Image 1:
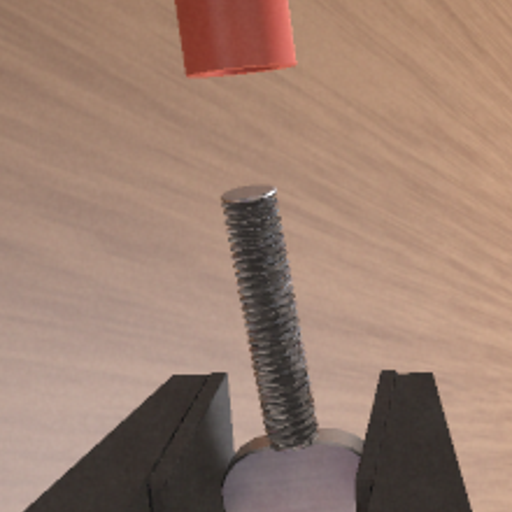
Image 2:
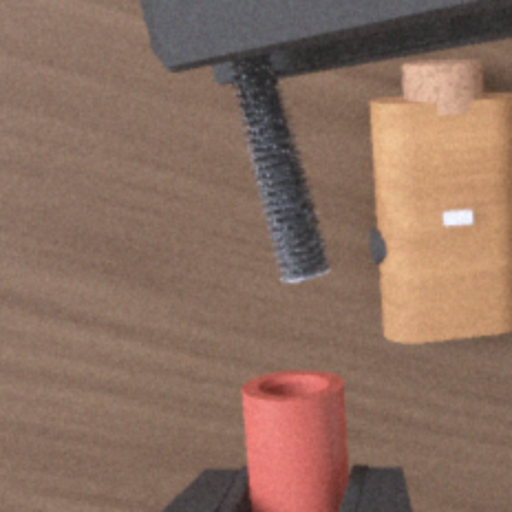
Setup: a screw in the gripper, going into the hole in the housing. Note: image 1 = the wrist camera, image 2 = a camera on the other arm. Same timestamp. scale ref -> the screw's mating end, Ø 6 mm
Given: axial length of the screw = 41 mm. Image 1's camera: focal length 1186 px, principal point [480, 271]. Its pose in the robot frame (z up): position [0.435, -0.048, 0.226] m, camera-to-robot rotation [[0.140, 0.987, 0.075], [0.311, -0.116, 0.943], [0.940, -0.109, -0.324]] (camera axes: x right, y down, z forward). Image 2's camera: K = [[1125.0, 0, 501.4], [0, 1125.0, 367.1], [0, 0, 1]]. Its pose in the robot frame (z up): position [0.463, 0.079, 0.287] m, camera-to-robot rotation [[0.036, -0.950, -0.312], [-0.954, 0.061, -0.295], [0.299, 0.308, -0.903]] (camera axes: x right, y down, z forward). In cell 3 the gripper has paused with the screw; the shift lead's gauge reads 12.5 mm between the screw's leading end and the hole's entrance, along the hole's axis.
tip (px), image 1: [247, 191]
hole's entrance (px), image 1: [241, 70]
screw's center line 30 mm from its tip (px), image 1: [295, 450]
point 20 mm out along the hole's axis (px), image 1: [268, 259]
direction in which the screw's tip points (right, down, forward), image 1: [-0.12, -0.94, -0.31]
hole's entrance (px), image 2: [293, 385]
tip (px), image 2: [306, 276]
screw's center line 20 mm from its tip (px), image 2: [259, 95]
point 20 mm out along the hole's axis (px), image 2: [281, 210]
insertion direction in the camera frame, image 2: [0.01, 0.96, 0.29]
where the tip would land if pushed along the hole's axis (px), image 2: [313, 382]
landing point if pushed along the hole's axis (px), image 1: [230, 70]
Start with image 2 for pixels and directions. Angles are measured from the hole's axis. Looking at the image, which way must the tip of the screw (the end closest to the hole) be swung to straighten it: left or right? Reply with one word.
left
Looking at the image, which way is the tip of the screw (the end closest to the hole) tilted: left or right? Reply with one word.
right
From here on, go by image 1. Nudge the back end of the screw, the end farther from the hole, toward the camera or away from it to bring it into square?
Toward the camera
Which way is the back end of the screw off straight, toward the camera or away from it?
Away from the camera, by 11°.
